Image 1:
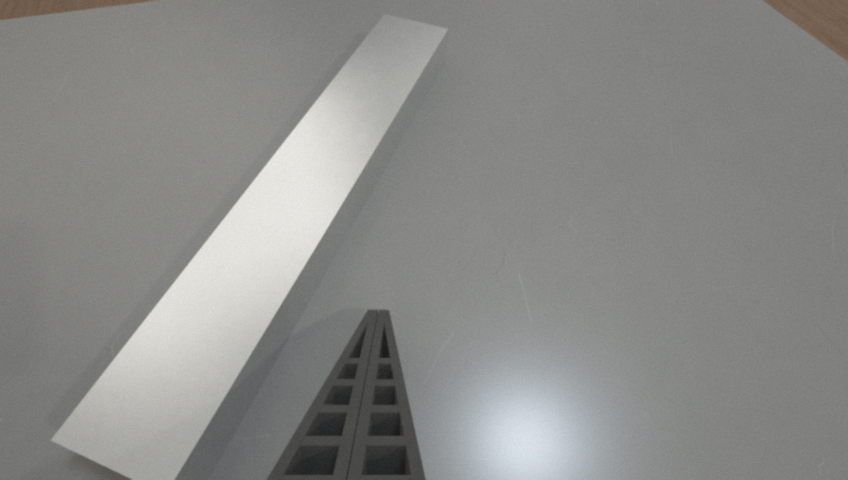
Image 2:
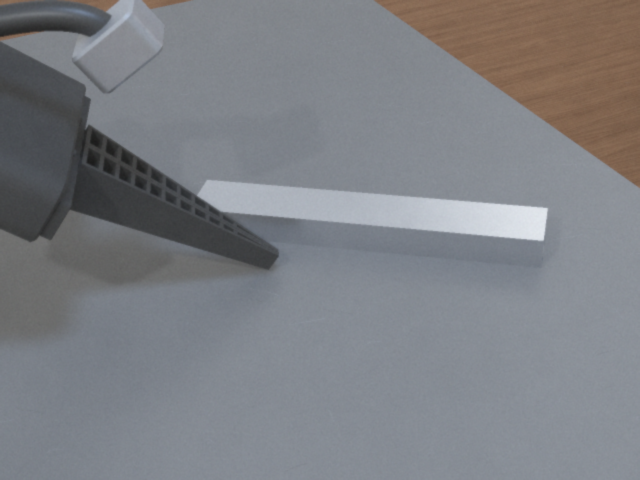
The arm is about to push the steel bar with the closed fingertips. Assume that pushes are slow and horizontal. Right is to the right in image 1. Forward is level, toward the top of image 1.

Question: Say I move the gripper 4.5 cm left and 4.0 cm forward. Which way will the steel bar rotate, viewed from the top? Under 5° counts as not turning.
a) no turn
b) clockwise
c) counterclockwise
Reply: b

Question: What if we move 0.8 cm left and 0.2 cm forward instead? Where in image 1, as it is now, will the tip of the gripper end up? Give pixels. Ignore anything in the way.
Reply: (352, 320)
